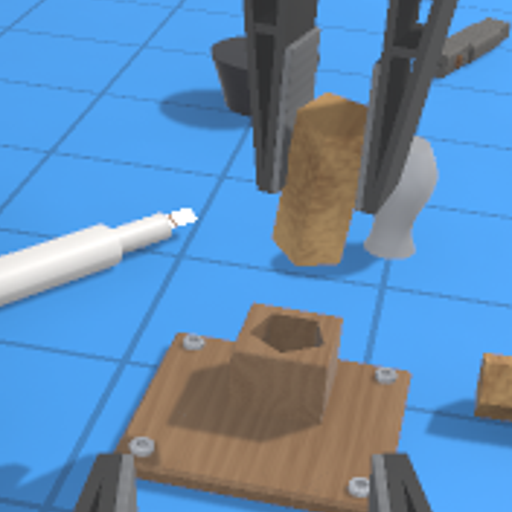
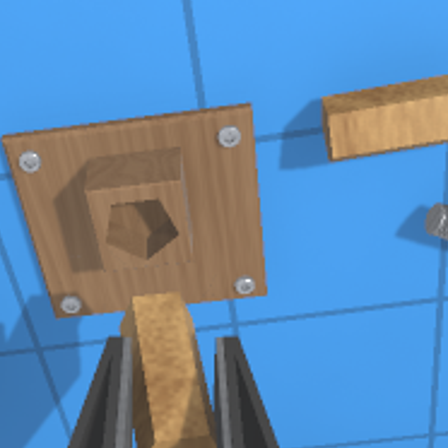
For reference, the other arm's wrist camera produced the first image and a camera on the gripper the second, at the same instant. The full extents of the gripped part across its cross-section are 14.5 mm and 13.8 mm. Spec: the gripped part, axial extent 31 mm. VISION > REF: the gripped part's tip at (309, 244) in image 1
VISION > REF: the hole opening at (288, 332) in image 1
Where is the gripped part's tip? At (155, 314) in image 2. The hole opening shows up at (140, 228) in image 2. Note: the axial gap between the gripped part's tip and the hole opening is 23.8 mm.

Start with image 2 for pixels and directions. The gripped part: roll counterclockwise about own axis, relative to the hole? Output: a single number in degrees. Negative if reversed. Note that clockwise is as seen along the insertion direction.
-8
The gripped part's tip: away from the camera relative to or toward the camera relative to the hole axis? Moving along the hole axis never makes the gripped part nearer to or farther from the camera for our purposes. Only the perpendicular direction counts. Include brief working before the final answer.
Image 2: tip at (155, 314), hole at (140, 228)
Image 1: tip at (309, 244), hole at (288, 332)
Let g be the gap along the axis, d the offset away from image 2's camera, and s the offset to the right in image 2
s ≈ 3.7 mm
In image 2 it looks 16.5 mm out along the axis: 0.56 g + 0.83 d - 0.02 s = 16.5
In image 1 it looks 18.0 mm out along the axis: 0.86 g - 0.49 d - 0.16 s = 18.0
Solving: g = 23.8 mm, d = 3.9 mm
Final answer: away
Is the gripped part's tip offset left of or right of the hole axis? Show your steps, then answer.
Tip at (155, 314), hole at (140, 228)
Gap along the axis ≈ 23.8 mm
Pushed straight in, it lands at (156, 243)
Its miss has a component of 16.9 px right
Scale that way ≈ 4.61 px/mm
Offset = 16.9 / 4.61 = 3.7 mm
Final answer: right
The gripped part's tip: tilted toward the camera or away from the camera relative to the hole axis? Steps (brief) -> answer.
If it were straight, the gripped part would be seen about 40° from end-on
It's seen about 52° from end-on
Its tail end leans 52 - 40 = 12° away from the camera, so its tip points toward the camera
Final answer: toward
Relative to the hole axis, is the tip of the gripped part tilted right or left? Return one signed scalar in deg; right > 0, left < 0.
-9
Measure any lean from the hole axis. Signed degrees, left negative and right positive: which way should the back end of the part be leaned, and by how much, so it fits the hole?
-9°
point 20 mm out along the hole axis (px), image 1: (297, 249)
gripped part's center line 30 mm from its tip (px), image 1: (338, 120)
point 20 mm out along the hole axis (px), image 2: (137, 286)
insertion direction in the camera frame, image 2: [-0.01, -0.61, 0.79]
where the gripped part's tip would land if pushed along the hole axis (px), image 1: (298, 345)
